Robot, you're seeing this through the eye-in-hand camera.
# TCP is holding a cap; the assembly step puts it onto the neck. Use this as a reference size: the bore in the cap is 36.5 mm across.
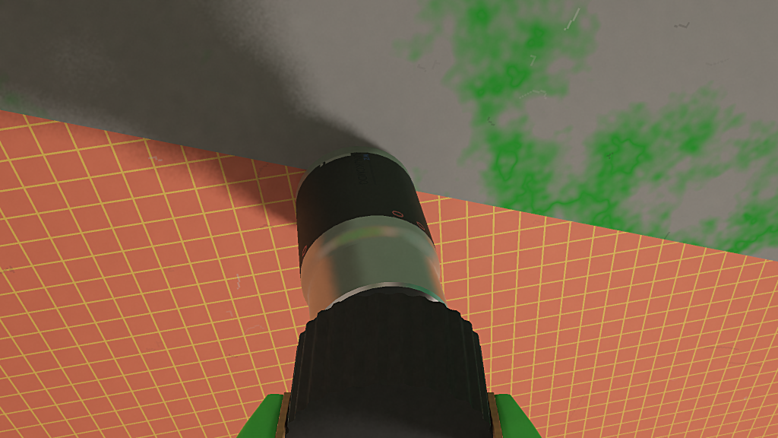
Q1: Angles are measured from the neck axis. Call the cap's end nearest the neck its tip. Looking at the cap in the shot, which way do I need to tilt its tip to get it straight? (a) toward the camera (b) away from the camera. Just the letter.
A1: b
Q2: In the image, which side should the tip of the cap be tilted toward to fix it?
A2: Left
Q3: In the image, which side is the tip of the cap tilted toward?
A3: Right
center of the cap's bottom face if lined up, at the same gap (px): (391, 379)
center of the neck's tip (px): (383, 337)
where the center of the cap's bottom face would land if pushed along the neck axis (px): (380, 311)
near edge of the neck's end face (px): (373, 288)
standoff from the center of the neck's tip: 0.0134 m
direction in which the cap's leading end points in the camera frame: [0.00, -0.66, 0.75]
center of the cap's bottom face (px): (388, 353)
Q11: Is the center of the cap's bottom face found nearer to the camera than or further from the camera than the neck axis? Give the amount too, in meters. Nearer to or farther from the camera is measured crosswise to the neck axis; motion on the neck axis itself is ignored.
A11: 0.0090 m nearer
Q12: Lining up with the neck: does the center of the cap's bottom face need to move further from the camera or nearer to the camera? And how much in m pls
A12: 0.0090 m further
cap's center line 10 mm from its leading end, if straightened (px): (396, 389)
